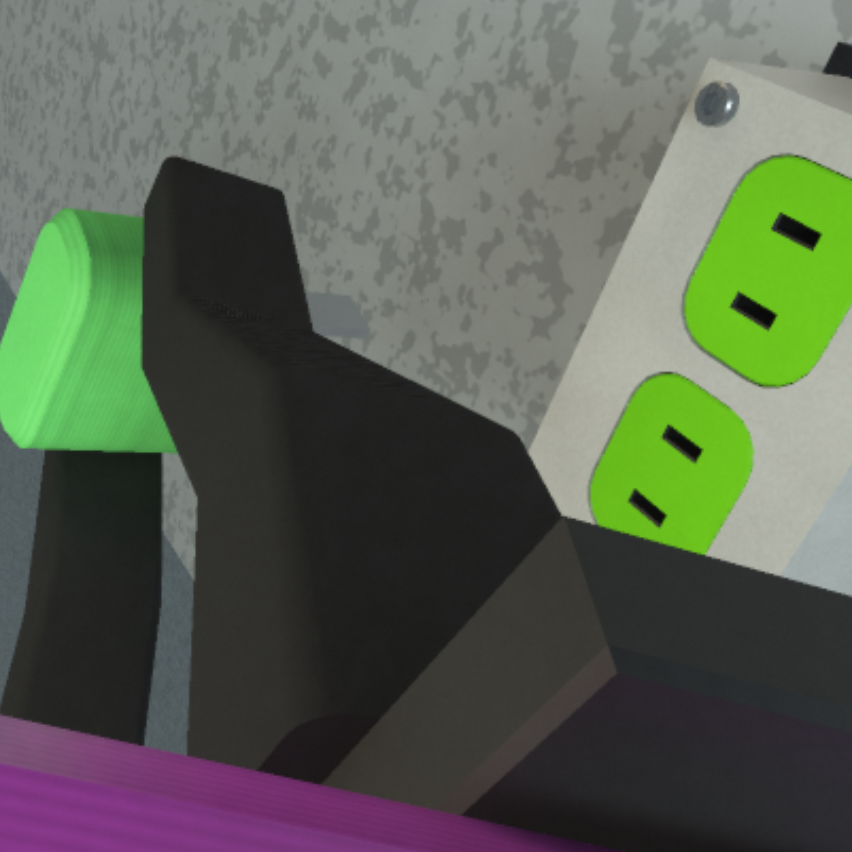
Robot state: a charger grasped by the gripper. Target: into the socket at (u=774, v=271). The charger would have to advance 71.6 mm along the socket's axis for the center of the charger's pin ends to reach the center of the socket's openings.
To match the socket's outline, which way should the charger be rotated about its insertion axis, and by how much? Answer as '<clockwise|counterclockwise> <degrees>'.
counterclockwise 14
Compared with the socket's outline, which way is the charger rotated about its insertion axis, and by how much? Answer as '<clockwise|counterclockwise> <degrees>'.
clockwise 14
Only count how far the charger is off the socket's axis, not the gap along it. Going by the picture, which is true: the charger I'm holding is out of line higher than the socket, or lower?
lower
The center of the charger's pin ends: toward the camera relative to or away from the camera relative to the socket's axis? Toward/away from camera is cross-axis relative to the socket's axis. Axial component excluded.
Away
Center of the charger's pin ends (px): (337, 355)
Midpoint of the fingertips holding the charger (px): (154, 331)
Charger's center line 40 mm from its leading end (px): (40, 332)
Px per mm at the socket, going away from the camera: 6.4
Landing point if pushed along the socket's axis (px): (734, 353)
